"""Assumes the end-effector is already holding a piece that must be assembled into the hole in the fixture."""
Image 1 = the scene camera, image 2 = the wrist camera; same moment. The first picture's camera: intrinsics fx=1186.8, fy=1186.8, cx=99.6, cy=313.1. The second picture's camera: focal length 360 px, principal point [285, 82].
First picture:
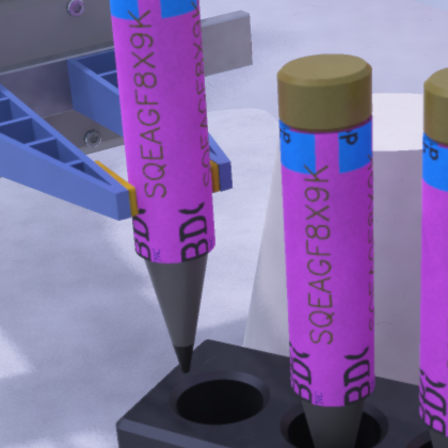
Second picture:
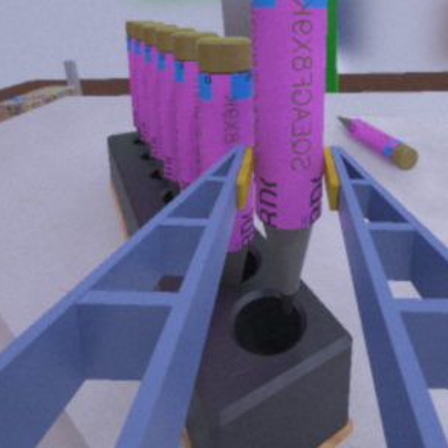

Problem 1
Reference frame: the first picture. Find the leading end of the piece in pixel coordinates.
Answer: [185, 371]

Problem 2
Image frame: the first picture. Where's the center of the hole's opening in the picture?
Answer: [219, 396]

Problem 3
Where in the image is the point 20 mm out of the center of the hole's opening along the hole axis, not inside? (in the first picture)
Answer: [213, 319]

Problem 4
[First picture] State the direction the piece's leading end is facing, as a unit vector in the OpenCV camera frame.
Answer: [0.11, 0.88, 0.46]

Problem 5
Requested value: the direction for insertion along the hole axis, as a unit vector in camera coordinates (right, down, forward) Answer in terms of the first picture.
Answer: [0.11, 0.88, 0.47]

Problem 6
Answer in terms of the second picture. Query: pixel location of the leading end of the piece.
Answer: [288, 311]

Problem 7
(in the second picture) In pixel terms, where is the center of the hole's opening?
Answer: [268, 318]

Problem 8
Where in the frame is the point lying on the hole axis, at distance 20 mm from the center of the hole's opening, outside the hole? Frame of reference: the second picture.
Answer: [268, 258]

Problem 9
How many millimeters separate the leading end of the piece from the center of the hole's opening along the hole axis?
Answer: 6.6 mm

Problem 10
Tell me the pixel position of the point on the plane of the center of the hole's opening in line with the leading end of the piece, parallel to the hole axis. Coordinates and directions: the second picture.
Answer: [287, 331]

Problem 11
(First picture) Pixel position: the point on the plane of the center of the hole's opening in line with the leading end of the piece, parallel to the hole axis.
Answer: [188, 396]

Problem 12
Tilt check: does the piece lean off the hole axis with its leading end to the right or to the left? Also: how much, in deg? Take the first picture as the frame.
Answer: 0°

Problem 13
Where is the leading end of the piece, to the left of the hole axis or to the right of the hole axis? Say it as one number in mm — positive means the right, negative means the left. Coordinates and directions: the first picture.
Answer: -7.1

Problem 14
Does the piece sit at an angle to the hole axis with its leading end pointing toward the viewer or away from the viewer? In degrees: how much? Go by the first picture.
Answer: 0°

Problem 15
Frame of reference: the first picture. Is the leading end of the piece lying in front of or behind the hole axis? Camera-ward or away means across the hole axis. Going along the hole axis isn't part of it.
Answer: Behind

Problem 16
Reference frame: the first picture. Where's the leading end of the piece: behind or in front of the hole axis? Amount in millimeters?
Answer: Behind, 1.4 mm

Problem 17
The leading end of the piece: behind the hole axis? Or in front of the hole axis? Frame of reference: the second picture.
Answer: In front

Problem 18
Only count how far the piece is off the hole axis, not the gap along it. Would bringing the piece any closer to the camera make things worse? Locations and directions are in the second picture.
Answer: Yes
